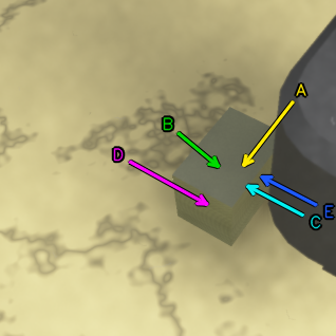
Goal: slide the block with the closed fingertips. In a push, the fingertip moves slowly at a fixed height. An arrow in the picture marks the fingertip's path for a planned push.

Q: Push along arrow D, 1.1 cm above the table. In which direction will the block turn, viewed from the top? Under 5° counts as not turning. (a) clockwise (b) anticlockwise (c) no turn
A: b

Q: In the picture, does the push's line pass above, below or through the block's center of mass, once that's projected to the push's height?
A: Below it

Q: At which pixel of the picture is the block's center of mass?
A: (230, 176)

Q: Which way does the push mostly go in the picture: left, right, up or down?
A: right
